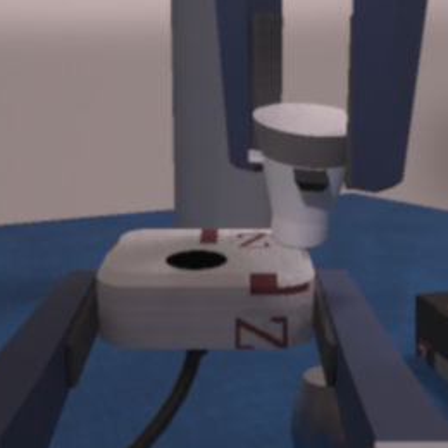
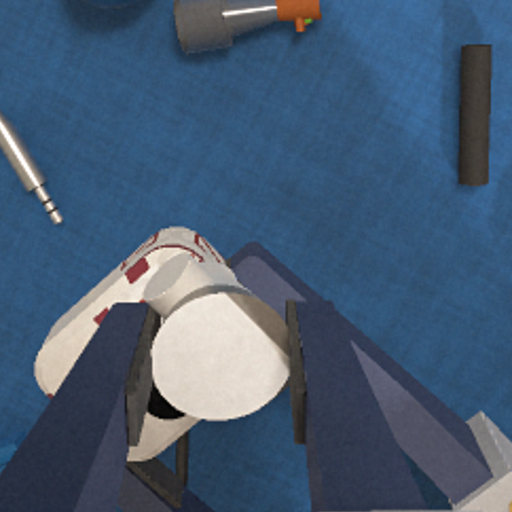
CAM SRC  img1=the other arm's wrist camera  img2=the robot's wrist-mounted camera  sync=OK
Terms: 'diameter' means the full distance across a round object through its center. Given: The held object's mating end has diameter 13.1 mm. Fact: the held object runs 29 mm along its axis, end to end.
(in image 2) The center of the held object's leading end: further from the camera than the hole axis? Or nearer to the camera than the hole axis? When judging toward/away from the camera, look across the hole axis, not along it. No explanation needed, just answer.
Nearer

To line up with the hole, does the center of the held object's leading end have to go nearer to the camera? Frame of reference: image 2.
No

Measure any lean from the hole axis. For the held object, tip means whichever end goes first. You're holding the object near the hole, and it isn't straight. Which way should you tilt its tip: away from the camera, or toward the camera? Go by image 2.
away

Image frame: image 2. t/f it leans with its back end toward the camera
false

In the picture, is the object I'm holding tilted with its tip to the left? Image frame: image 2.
Yes

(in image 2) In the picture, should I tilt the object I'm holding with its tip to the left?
No

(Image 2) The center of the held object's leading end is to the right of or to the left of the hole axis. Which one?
Right
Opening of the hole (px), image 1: (196, 259)
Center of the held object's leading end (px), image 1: (298, 235)
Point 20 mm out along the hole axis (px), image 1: (195, 170)
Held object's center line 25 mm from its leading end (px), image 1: (308, 135)
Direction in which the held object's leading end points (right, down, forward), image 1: [-0.07, 0.94, 0.35]
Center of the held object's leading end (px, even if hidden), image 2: (207, 288)
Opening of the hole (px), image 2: (168, 392)
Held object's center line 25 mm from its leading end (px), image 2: (220, 347)
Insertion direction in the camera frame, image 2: [0.01, -0.27, 0.96]
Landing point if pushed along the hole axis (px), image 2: (207, 285)
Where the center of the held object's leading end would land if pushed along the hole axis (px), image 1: (298, 242)

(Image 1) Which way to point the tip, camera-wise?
Toward the camera.
